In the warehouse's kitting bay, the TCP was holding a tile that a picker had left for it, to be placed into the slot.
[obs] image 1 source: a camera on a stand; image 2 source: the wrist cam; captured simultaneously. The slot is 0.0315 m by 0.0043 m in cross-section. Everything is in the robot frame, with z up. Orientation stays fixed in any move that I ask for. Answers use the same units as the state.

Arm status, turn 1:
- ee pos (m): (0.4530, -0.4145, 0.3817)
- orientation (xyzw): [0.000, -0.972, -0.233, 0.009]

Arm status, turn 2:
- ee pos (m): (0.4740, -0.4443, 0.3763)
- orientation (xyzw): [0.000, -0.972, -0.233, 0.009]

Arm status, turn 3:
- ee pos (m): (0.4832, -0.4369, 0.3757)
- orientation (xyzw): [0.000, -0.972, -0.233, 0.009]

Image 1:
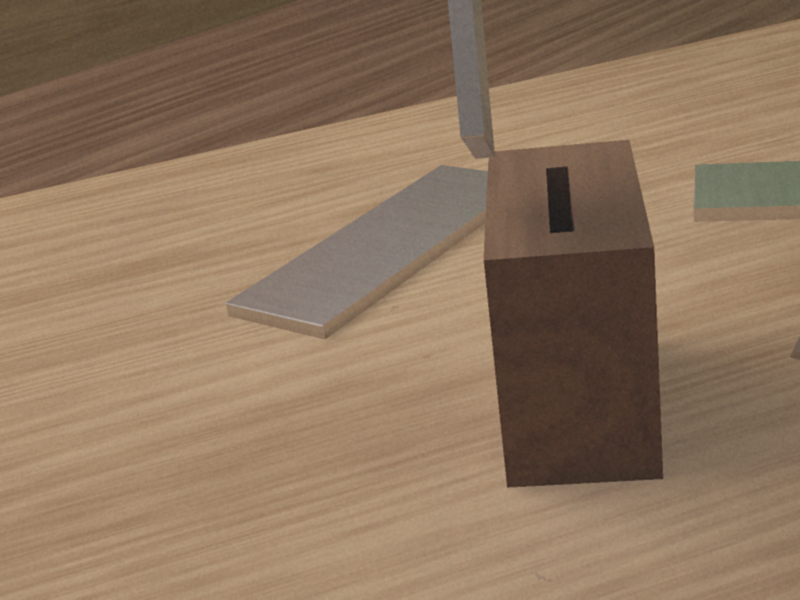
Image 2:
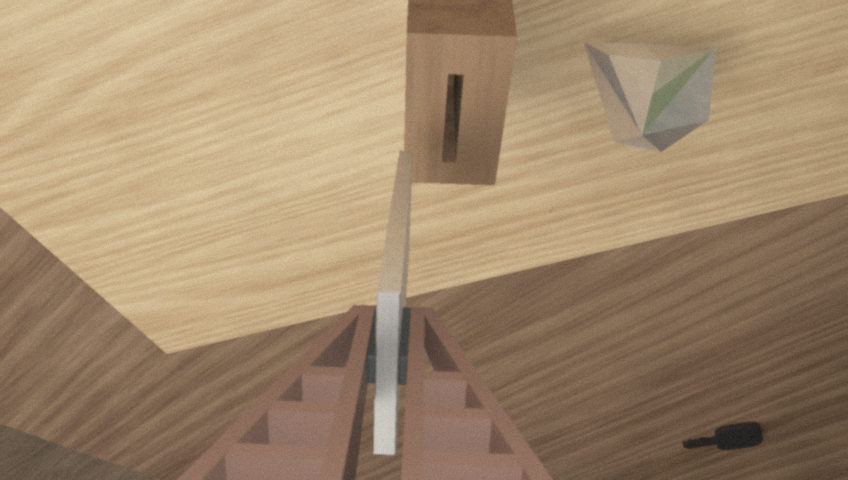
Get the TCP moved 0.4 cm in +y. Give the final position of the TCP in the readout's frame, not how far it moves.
(0.4832, -0.4329, 0.3757)

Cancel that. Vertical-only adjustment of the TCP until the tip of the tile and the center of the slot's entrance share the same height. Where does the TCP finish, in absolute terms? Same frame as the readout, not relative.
(0.4832, -0.4369, 0.3586)
